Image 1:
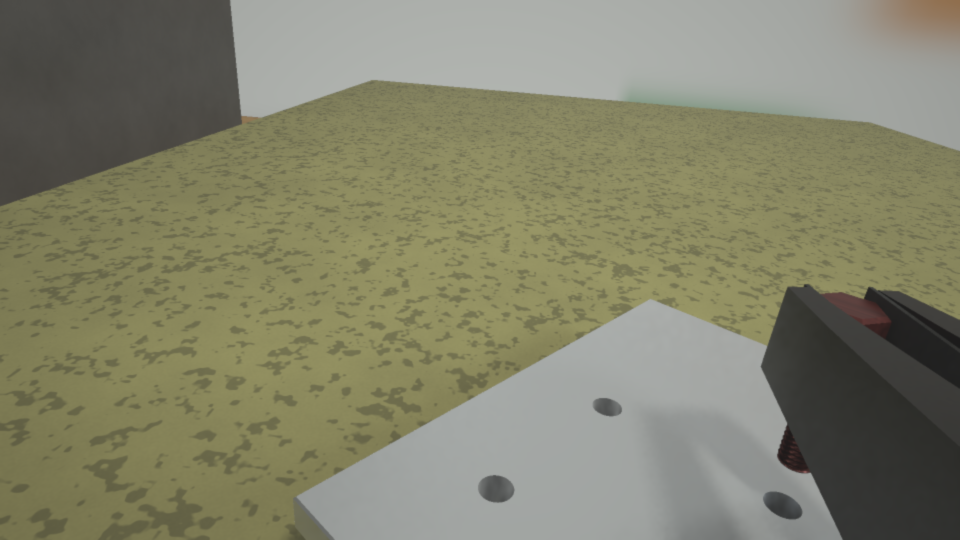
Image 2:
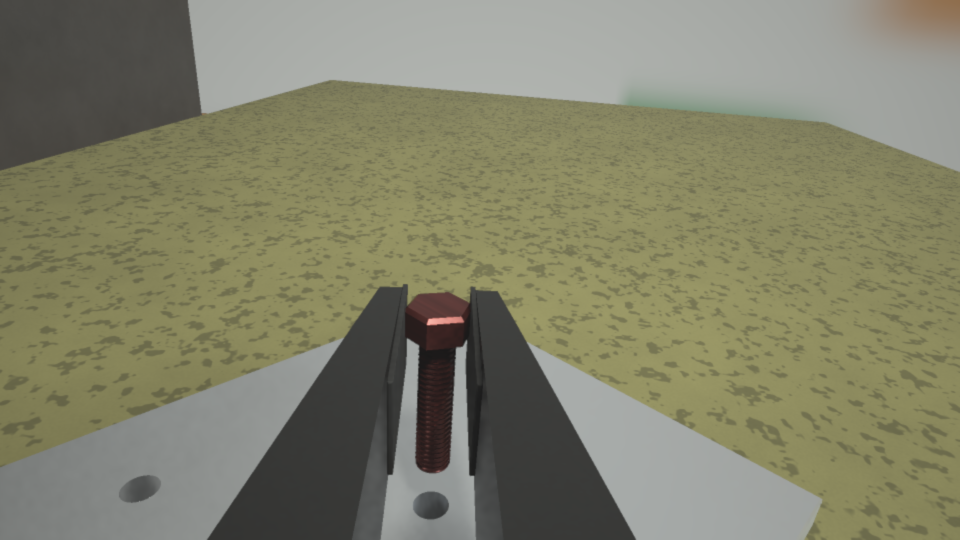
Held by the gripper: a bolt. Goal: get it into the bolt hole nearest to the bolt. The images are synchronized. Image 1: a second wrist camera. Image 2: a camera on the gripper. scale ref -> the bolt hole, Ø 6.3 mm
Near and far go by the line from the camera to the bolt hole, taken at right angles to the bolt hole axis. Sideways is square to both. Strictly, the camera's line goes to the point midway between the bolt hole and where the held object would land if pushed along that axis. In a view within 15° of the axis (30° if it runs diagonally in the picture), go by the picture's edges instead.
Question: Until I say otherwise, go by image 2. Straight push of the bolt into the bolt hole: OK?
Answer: No. Move the bolt 1 mm toward the camera. Then slide it straight in.
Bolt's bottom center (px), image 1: [795, 461]
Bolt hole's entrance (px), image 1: [782, 505]
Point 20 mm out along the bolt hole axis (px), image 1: [816, 411]
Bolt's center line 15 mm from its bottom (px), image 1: [821, 387]
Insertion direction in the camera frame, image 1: [-0.07, 0.91, 0.40]
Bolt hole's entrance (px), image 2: [430, 505]
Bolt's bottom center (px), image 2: [432, 461]
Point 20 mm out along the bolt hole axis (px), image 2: [434, 411]
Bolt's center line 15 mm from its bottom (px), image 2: [435, 387]
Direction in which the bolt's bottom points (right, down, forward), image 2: [-0.07, 0.92, 0.39]
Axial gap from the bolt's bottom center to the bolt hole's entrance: 9 mm
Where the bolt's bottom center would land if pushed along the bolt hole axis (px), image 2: [430, 502]
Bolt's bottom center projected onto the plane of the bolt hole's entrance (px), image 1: [780, 502]
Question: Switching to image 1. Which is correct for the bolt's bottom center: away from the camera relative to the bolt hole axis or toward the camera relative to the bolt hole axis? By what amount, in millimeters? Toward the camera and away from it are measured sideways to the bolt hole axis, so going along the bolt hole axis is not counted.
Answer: 0 mm
